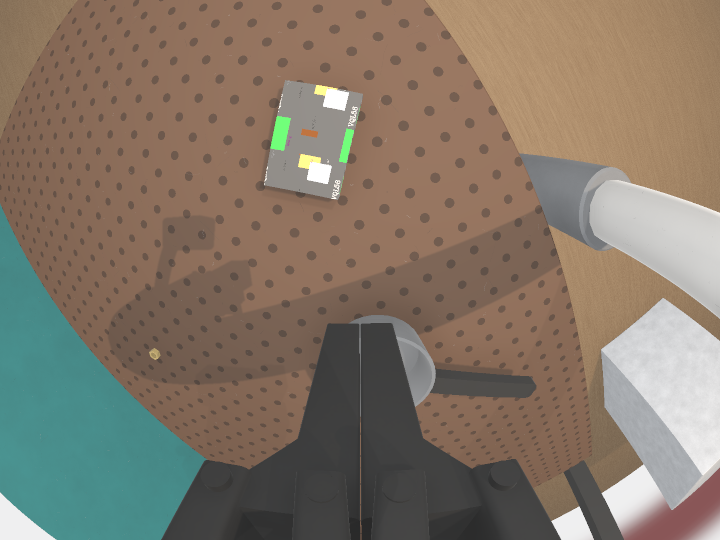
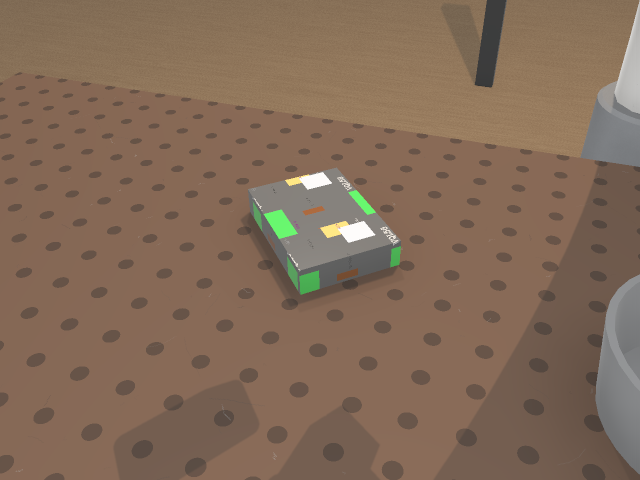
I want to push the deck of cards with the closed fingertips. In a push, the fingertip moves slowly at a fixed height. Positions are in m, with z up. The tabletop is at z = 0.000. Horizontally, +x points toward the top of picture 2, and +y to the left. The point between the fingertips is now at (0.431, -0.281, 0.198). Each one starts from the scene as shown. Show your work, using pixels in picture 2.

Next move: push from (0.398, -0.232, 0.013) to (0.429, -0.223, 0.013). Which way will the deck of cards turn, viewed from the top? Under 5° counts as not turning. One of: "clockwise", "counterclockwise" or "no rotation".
Center of mass: (320, 225)
Path: (354, 285) to (336, 249)
Looking along the push, its line passes 0.001 m right of the center of mass.
That leaves almost no lever to turn it.
Answer: no rotation

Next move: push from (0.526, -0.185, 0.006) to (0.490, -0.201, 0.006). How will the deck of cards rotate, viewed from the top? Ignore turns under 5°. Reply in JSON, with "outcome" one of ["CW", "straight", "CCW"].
Center of mass: (320, 225)
Path: (279, 171) to (301, 200)
Looking along the push, its line passes 0.001 m left of the center of mass.
That leaves almost no lever to turn it.
Answer: {"outcome": "straight"}
